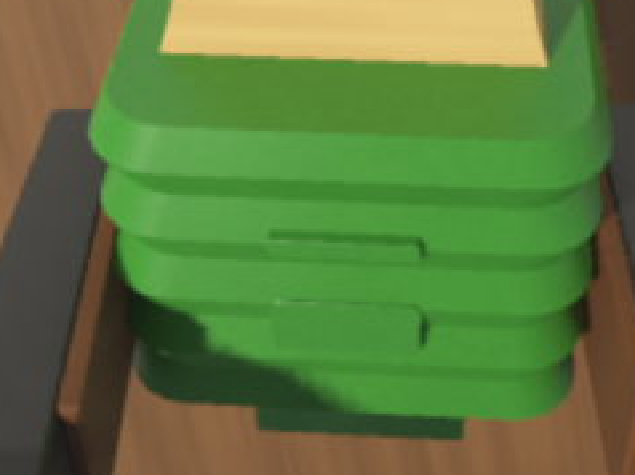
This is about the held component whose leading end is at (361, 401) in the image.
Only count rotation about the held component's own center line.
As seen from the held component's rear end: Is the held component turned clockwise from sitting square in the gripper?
yes
